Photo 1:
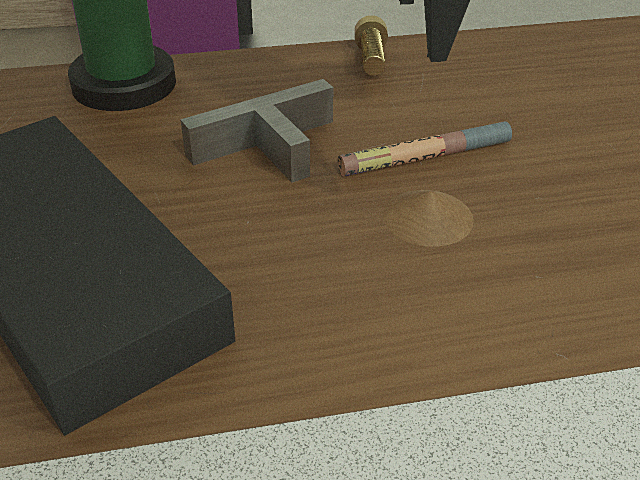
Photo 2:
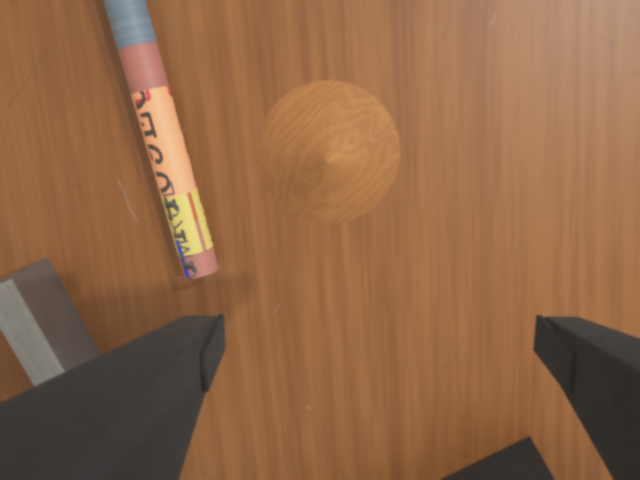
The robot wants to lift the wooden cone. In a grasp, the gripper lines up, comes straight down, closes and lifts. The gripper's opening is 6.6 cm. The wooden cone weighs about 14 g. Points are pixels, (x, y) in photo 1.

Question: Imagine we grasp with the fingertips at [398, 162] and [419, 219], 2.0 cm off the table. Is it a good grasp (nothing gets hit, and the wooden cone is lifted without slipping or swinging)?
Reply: No
